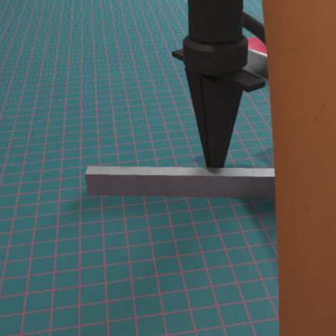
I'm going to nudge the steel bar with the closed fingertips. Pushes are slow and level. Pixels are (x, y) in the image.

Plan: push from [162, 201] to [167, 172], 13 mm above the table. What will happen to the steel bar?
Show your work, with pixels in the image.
In the image, it goes mostly up.
The center of mass is at [188, 182].
The push's line passes left of the center of mass.
Pushing up, left of the center of mass, turns it clockwise.
Answer: It slides, and turns clockwise by about 20° (seen from above).
